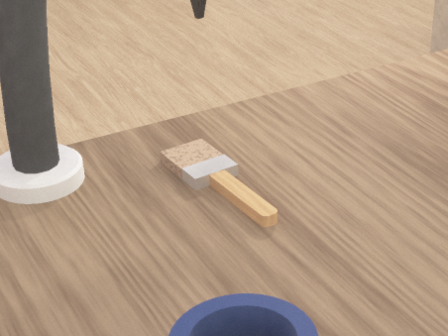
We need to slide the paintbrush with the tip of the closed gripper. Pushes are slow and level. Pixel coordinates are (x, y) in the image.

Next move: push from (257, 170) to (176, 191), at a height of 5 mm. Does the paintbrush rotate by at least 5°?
Yes
